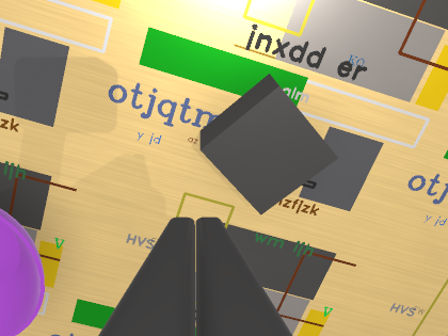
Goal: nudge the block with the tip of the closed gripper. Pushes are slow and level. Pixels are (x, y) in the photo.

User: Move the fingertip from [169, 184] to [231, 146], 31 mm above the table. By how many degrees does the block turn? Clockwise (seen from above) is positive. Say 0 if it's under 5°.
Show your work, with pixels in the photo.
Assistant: In the photo, it goes mostly right.
The center of mass is at [265, 143]. Projected to the push's height, it's at [268, 150].
The push's line passes above the center of mass.
Pushing right, above the center of mass, turns it clockwise.
Answer: 17
